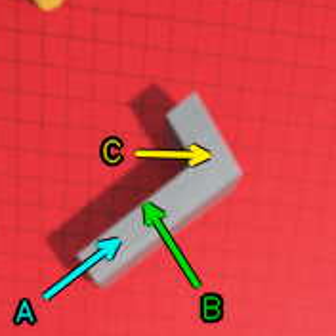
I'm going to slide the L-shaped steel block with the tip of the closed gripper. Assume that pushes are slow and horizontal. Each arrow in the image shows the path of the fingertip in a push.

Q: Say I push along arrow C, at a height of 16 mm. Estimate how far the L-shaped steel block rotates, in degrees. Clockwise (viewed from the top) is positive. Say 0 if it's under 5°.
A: 25

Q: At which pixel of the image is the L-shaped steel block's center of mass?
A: (165, 204)

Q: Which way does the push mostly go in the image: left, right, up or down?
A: right
